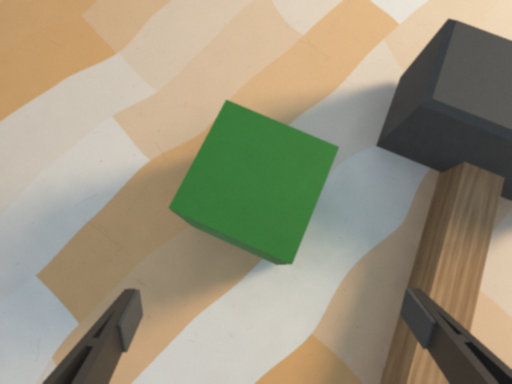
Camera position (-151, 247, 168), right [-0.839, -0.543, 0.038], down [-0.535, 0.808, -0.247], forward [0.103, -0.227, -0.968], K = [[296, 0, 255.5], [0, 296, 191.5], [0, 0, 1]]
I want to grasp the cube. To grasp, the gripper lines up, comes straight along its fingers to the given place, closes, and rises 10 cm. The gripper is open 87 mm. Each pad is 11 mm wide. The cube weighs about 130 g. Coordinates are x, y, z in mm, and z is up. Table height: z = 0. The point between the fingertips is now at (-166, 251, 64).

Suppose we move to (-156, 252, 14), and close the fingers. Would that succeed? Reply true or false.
false

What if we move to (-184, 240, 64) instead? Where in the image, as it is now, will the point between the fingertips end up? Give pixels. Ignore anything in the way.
(337, 303)

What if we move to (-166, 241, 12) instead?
(273, 273)

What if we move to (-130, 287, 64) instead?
(118, 339)

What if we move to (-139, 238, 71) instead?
(226, 222)

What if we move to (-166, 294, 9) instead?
(214, 369)
